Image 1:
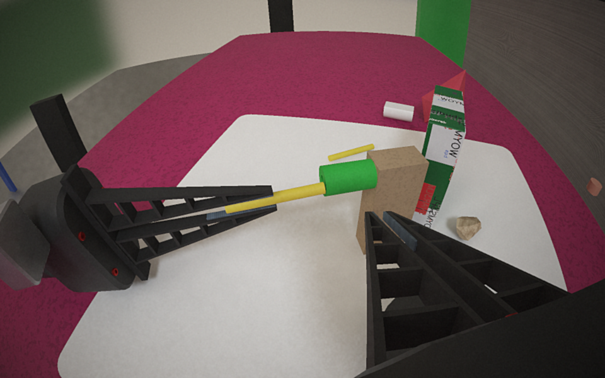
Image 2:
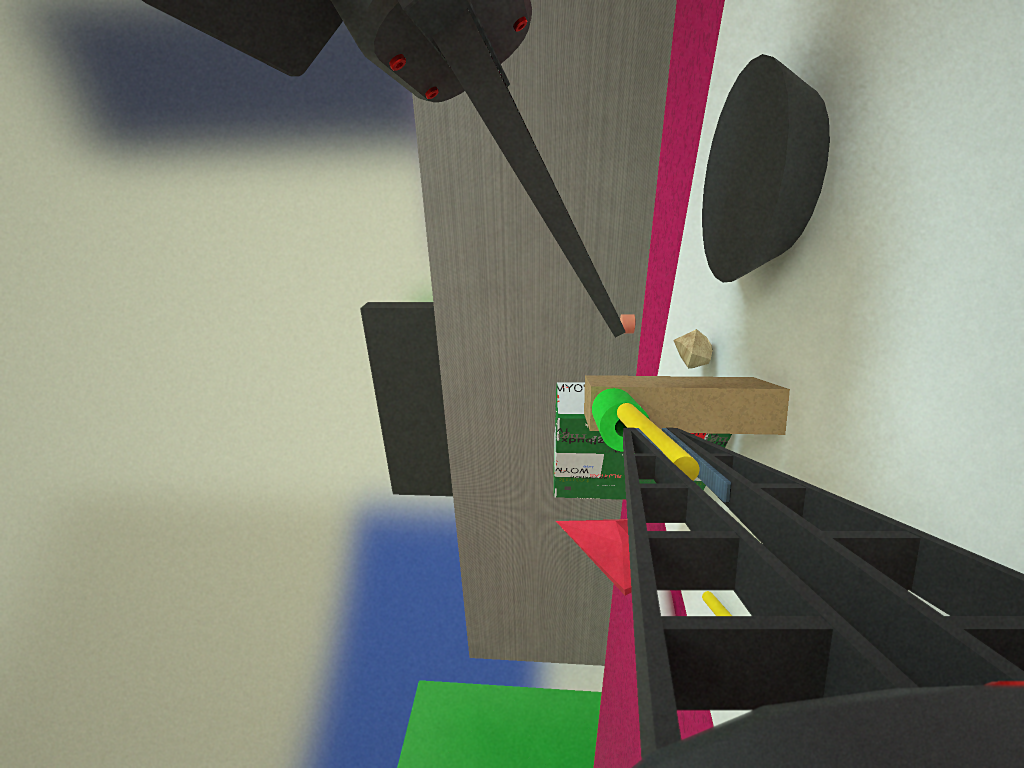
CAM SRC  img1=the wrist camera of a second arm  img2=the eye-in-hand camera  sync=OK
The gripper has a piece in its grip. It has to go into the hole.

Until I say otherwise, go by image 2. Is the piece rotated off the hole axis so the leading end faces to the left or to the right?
Left
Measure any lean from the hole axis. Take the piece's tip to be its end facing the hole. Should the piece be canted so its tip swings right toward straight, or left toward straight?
Right
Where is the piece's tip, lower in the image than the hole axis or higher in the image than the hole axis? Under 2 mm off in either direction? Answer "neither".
Higher
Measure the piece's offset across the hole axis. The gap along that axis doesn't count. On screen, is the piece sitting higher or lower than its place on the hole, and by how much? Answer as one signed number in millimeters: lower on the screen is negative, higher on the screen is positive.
+5.3 mm
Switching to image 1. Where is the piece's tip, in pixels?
(324, 187)
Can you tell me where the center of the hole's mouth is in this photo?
(322, 181)
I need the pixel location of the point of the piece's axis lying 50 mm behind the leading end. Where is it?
(231, 206)
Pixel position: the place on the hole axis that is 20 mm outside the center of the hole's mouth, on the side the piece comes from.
(285, 187)
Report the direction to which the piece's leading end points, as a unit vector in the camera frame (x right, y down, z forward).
[0.98, -0.20, 0.03]
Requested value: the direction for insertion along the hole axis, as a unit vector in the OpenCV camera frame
[0.98, -0.16, 0.10]
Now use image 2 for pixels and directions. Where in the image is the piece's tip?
(626, 412)
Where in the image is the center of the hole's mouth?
(625, 427)
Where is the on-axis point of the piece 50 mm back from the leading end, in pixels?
(680, 465)
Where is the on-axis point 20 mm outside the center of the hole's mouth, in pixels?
(636, 444)
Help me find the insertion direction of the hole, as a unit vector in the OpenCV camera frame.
[0.08, -0.16, 0.98]
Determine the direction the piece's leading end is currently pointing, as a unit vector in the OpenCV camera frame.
[0.00, -0.18, 0.98]
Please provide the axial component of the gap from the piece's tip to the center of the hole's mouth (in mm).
0.4 mm
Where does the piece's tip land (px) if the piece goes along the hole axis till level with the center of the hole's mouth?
(626, 412)
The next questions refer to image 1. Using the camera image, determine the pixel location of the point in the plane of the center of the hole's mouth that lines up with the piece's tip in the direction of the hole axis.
(324, 187)
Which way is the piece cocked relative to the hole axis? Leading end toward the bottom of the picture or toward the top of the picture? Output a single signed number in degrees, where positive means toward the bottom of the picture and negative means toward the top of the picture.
-3
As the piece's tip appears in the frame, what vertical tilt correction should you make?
Tip tilted down
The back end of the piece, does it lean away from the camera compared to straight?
Yes
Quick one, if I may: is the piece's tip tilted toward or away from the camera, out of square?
Toward
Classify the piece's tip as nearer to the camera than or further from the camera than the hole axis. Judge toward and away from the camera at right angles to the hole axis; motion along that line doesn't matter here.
Nearer
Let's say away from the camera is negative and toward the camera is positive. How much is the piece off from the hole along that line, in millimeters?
+3.9 mm
